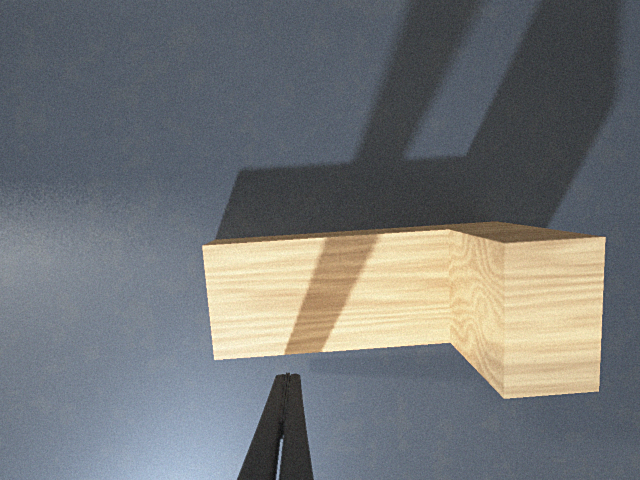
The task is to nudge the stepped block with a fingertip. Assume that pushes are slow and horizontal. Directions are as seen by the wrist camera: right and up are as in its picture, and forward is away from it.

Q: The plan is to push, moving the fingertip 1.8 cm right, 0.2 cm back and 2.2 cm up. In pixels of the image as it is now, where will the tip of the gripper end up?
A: [336, 323]

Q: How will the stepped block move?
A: It slides, and turns clockwise by about 10° (seen from above).

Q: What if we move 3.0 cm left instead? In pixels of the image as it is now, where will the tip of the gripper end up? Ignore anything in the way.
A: [209, 379]
